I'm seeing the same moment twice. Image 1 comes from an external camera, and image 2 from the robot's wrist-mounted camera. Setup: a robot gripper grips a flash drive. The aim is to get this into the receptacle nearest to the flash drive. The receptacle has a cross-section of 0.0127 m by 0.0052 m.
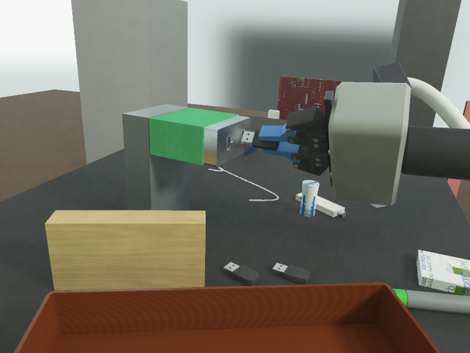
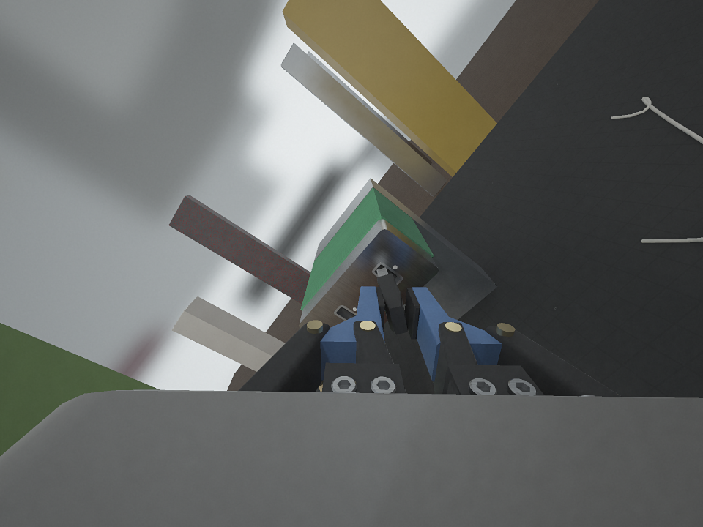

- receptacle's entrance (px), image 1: (243, 136)
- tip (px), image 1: (242, 136)
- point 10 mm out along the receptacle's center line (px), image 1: (252, 138)
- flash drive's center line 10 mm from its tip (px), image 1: (252, 138)
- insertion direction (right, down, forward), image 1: [-0.89, -0.20, 0.42]
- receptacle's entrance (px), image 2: (387, 275)
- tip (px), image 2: (383, 279)
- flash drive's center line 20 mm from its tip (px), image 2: (391, 301)
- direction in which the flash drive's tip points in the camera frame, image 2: [-0.05, -0.40, 0.92]
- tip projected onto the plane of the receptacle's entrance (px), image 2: (383, 278)
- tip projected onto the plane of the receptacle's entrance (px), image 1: (242, 136)
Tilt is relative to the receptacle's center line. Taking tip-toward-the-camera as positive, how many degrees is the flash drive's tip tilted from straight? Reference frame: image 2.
-3 degrees
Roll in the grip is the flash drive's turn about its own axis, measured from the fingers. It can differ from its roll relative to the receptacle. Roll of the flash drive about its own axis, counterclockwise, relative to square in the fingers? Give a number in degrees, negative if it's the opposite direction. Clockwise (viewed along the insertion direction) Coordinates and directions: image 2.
15
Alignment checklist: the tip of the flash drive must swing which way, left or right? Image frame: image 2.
right
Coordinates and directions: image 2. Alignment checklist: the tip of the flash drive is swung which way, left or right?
left
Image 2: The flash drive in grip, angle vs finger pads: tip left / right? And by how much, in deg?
3° left
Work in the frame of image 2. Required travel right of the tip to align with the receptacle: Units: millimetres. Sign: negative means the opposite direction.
2
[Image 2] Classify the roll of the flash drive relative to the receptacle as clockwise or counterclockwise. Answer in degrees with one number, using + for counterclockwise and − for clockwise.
-38
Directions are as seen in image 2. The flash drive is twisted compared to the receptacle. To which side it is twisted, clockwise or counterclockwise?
Clockwise
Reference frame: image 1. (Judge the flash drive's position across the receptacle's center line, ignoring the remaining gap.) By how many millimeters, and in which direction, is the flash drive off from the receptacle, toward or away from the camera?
2 mm toward the camera
